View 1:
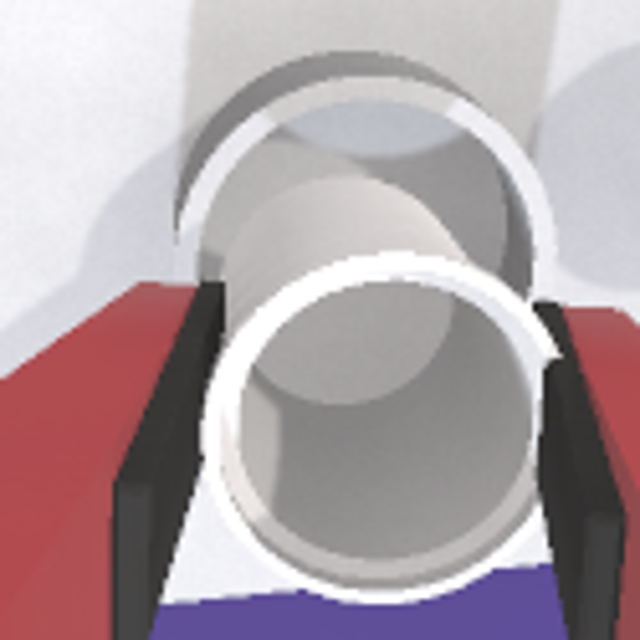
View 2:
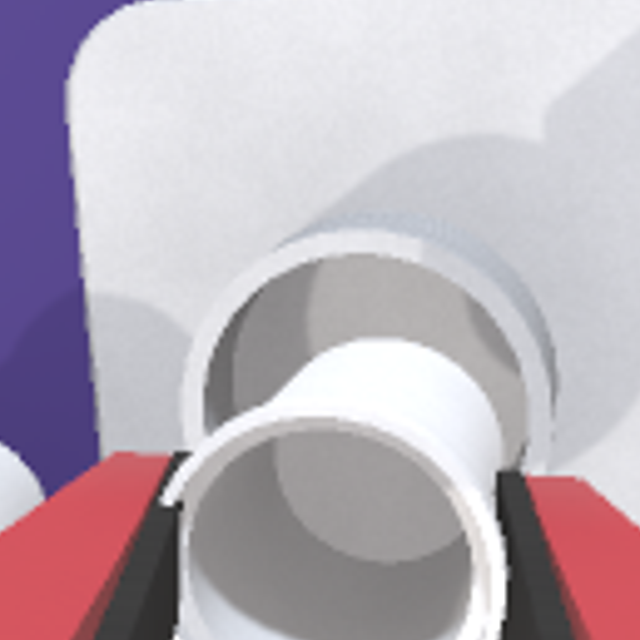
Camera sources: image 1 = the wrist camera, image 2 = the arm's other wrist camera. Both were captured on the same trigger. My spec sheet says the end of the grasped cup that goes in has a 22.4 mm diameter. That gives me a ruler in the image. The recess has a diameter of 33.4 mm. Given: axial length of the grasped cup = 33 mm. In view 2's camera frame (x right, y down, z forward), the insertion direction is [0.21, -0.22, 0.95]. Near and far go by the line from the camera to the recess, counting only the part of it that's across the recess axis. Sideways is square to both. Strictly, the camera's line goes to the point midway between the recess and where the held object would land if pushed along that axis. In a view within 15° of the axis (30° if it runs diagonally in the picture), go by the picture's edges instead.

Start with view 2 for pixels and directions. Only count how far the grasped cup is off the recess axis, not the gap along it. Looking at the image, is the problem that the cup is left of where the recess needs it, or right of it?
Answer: It's right of it.
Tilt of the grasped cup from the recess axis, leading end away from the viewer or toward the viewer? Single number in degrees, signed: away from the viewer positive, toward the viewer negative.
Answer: 0
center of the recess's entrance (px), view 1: [367, 266]
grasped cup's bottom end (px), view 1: [341, 295]
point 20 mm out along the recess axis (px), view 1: [395, 332]
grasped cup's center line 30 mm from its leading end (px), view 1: [385, 419]
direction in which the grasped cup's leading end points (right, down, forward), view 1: [-0.08, -0.24, 0.97]
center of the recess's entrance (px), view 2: [362, 416]
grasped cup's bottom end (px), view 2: [383, 455]
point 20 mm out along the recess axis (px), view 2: [328, 473]
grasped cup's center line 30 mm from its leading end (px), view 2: [328, 566]
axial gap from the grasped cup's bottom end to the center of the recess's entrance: 11.2 mm
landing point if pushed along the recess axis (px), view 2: [398, 424]
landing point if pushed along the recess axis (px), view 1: [329, 260]
